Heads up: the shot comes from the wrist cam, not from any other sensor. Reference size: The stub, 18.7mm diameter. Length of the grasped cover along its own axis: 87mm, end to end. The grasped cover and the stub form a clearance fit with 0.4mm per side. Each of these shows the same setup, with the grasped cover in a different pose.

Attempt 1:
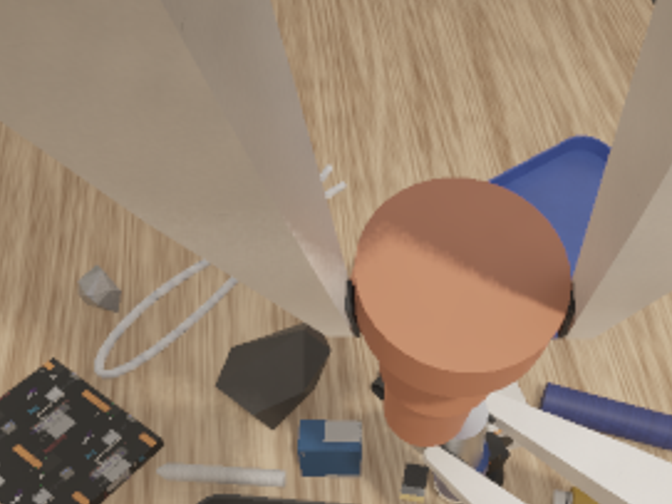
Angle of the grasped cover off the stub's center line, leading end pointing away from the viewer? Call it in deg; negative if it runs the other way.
1
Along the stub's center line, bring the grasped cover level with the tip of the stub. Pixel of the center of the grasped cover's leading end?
[427, 418]

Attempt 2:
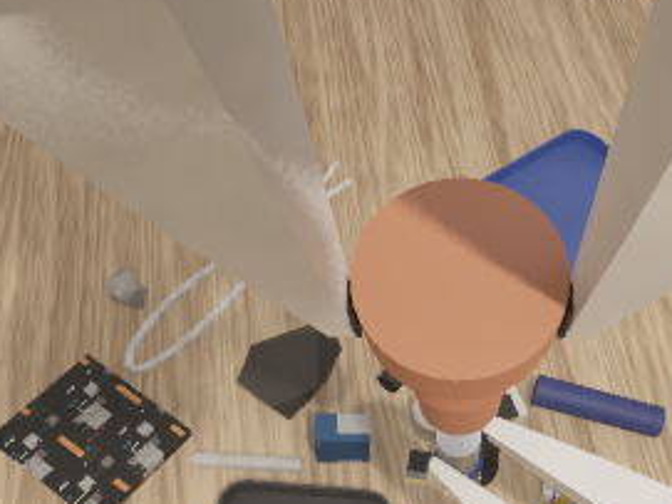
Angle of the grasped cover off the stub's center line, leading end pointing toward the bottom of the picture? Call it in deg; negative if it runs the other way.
0
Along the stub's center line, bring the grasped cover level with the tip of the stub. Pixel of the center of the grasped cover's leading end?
[458, 434]

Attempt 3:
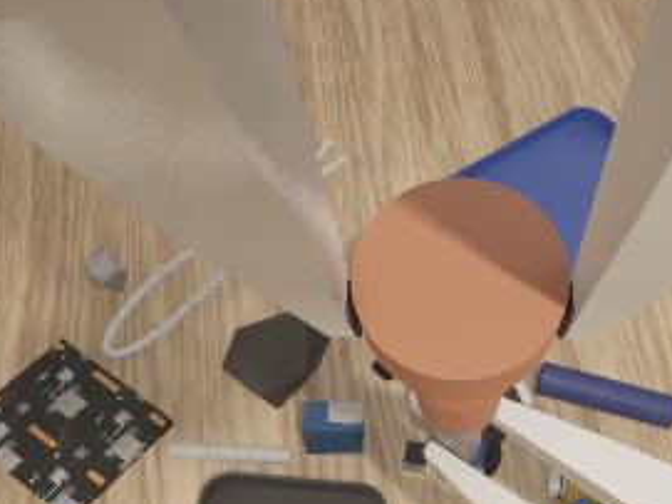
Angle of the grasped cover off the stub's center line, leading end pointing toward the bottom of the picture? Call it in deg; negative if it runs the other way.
0
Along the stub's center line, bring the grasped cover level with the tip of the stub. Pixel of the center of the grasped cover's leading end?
[458, 415]

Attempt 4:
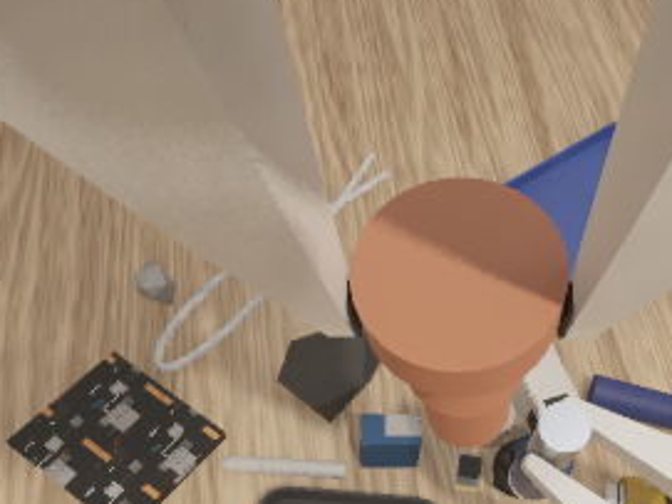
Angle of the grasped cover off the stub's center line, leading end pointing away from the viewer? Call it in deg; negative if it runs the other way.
-2
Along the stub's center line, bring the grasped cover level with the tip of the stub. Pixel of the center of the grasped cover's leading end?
[466, 425]
